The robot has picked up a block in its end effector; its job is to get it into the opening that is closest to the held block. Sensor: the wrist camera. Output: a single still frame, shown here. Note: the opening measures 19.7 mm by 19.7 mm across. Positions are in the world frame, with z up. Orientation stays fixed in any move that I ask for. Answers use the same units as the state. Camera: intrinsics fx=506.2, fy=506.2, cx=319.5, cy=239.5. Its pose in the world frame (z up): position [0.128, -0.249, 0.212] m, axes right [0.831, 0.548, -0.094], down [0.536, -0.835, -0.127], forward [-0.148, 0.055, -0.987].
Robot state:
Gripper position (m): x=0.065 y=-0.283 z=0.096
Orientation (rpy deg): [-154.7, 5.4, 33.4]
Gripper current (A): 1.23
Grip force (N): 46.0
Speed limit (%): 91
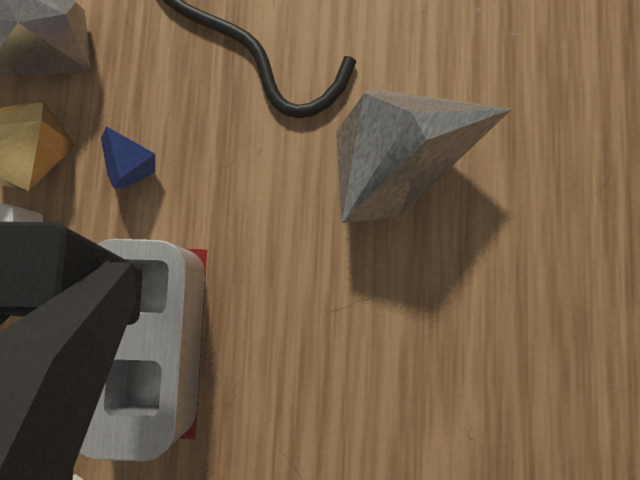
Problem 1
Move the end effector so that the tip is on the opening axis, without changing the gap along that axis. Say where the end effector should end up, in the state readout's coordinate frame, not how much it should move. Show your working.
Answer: Now at x=0.065 y=-0.283 z=0.096
Move by x=-0.004 y=0.001 z=0.000
x: 0.065 - 0.004 = 0.061
y: -0.283 + 0.001 = -0.282
z: 0.096 + 0.000 = 0.096
=> x=0.061 y=-0.282 z=0.096
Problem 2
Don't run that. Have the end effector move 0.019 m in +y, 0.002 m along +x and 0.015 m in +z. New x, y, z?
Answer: x=0.067 y=-0.264 z=0.111
